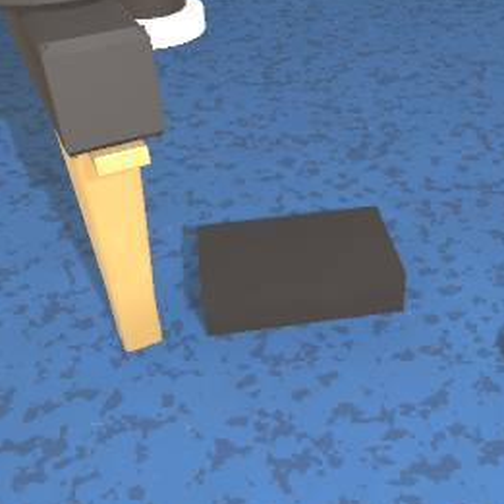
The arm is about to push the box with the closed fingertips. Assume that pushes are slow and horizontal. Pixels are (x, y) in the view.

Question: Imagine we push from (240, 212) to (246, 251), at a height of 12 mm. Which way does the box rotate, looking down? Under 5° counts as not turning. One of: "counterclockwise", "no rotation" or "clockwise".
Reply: counterclockwise

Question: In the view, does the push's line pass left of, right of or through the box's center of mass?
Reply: Left of it

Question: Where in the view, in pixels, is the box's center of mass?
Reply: (297, 267)
